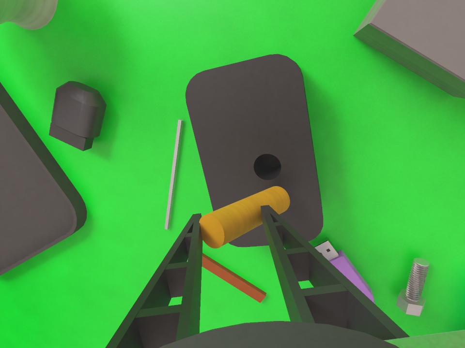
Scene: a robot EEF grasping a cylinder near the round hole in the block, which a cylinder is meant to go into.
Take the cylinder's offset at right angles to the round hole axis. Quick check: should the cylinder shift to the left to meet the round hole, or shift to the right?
It should shift to the left.
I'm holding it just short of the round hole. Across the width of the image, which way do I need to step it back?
To the left.
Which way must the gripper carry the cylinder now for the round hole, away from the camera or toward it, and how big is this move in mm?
Toward the camera, 10.4 mm.
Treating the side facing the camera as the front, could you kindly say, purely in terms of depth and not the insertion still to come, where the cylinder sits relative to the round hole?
Behind it
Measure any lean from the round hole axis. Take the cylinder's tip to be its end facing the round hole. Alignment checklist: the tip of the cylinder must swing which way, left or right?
left
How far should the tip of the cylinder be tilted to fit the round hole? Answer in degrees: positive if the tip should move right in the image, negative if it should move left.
-27°
